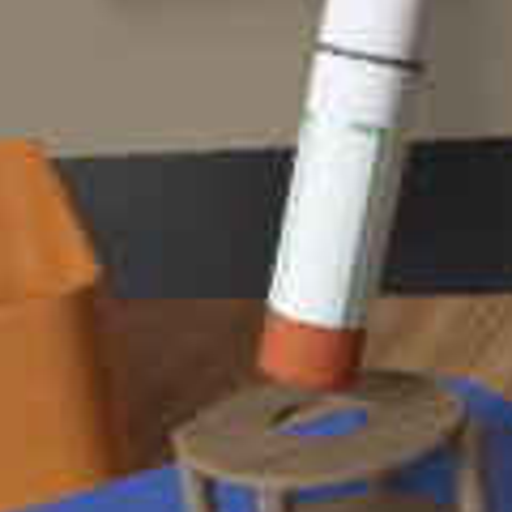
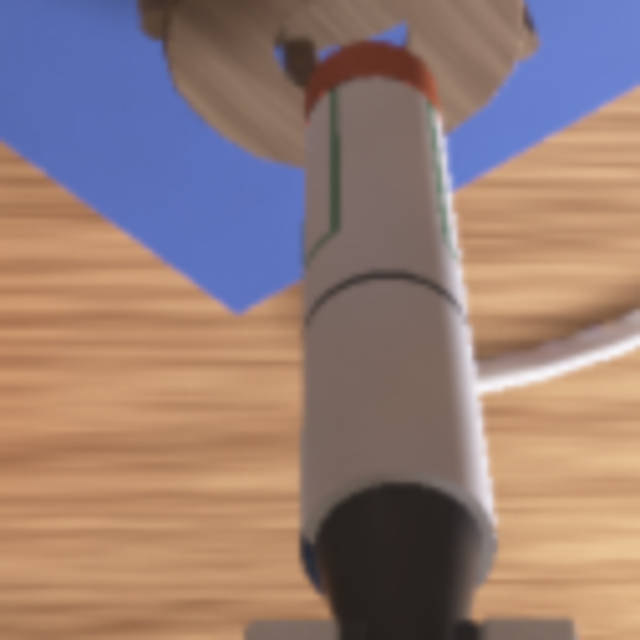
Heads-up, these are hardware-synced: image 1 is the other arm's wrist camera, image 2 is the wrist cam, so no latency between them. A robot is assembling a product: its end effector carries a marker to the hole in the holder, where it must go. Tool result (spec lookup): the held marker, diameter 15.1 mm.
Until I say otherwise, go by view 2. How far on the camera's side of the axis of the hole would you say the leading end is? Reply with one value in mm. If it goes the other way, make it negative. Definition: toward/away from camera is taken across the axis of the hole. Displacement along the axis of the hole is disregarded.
-1.9

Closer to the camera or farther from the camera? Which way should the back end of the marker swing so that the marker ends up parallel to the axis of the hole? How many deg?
Farther, 18°

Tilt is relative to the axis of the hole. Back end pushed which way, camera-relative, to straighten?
Away from the camera.

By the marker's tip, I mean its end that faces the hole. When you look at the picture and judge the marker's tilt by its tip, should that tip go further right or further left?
The tip should go further left.

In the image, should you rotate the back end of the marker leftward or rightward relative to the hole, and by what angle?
Rightward, 5°

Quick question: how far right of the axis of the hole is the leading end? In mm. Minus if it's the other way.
1.9

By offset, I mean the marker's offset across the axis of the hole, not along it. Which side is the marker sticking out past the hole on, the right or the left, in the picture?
right
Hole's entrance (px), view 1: [323, 416]
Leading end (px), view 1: [306, 378]
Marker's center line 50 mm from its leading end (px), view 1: [374, 40]
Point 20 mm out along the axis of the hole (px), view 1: [307, 290]
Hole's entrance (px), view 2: [341, 45]
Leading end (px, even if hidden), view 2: [371, 95]
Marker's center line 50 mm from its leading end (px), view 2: [387, 359]
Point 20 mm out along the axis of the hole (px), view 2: [370, 170]
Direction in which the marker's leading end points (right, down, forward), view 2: [-0.02, -0.45, 0.89]
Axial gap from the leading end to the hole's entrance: 7.1 mm
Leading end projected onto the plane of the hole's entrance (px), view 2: [360, 53]
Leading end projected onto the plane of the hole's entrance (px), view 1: [312, 423]
